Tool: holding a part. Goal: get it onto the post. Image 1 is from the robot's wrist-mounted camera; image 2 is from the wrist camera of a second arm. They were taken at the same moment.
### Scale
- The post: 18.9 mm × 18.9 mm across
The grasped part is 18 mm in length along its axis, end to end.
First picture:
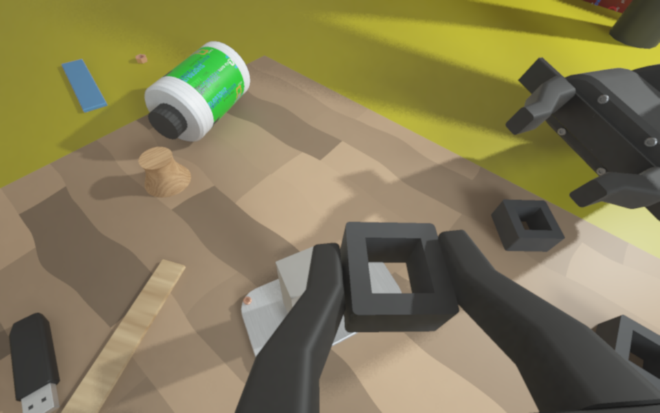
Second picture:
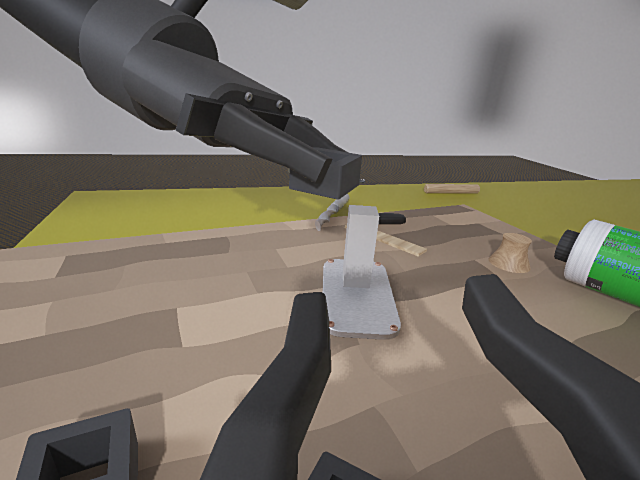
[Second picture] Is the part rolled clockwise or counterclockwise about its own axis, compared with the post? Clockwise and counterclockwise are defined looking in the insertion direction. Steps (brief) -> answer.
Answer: Across its lower end, its midline runs from (301, 182) to (350, 192)
Matched to the post, that would run from (298, 185) to (351, 188)
So it's rolled about 24° clockwise
So: Clockwise
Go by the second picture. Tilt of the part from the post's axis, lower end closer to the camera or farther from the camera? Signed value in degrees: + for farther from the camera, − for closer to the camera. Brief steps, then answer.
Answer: If it were straight, the part would be seen about 74° from end-on
It's seen about 72° from end-on
Its upper end leans 74 - 72 = 2° closer to the camera, so its lower end points farther from the camera
So: 2
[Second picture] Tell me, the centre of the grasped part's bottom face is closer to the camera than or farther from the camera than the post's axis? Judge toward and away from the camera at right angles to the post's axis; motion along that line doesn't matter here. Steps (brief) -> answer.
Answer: The second picture: lower end at (325, 187), post at (363, 210)
The first picture: lower end at (384, 286), post at (303, 271)
Let g be the gap along the axis, d the offset away from the second picture's camera, and s the offset to the right in the second picture
s ≈ -25.3 mm
In the second picture it looks 11.3 mm out along the axis: 0.95 g + 0.32 d + 0.02 s = 11.3
In the first picture it looks 29.6 mm across the axis (right is positive): -0.95 d - 0.31 s = 29.6
Solving: g = 20.1 mm, d = -22.9 mm
So: Closer
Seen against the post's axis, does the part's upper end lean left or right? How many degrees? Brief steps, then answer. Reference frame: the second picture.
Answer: Lower end at (325, 187)
10 mm back along its center line: (326, 170)
If it were straight, that would be at (326, 170)
The difference has a component of 0.0 px right
At about 1.72 px/mm, that's 0.0 / 1.72 = 0.0 mm
Its upper end leans asin(0.0 / 10) = 0° that way
So: 0°
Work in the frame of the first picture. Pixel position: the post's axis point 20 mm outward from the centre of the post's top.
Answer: (302, 249)
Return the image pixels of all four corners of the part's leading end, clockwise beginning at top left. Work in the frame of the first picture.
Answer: (339, 247), (417, 248), (437, 331), (344, 333)
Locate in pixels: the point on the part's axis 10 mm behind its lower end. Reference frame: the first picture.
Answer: (391, 275)
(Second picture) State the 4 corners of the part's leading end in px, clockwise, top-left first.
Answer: (288, 188), (313, 176), (359, 185), (339, 200)
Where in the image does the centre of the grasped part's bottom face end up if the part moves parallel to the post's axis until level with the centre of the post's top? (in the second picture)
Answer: (323, 219)
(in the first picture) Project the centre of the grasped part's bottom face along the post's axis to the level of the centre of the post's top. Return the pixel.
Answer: (375, 305)
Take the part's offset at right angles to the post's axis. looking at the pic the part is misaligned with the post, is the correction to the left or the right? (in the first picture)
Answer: to the left
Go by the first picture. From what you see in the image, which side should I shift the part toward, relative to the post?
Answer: The left
